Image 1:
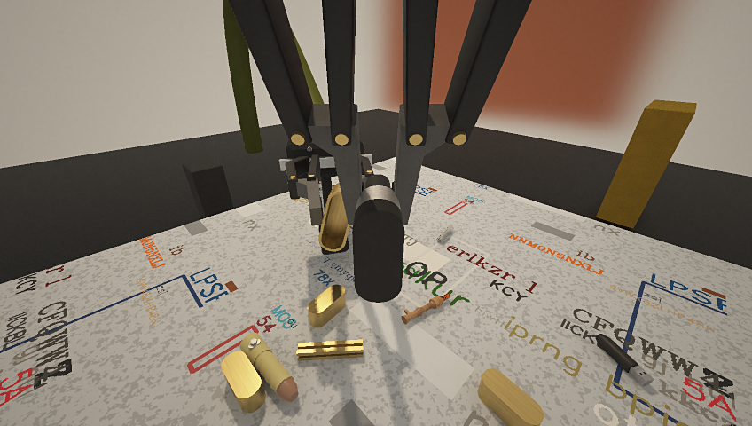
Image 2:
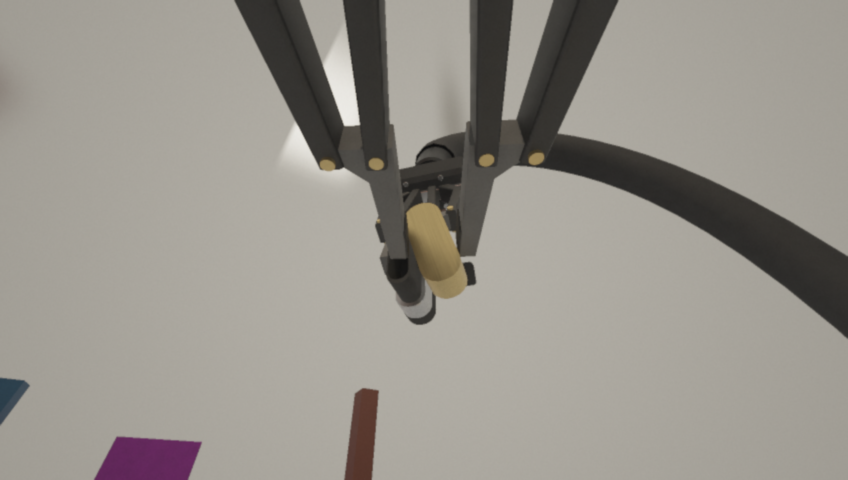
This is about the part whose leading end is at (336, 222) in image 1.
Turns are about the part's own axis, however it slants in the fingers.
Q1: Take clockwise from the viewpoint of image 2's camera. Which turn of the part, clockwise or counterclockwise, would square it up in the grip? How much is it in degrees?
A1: Clockwise, 16°

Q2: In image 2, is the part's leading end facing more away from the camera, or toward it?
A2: Away

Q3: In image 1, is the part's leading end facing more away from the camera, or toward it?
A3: Toward

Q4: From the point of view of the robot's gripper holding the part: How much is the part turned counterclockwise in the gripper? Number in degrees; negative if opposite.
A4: 16

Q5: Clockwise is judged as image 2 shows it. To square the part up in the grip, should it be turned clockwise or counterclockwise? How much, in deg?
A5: Clockwise, 16°

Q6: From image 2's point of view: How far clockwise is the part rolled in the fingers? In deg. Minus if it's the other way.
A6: -16
